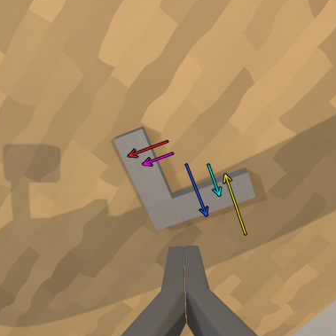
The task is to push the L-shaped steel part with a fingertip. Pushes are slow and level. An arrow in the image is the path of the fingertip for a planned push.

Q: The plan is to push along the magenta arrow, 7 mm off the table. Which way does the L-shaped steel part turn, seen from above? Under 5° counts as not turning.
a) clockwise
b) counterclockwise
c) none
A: b

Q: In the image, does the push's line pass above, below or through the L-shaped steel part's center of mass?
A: Above it

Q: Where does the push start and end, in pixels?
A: From (172, 153) to (143, 164)
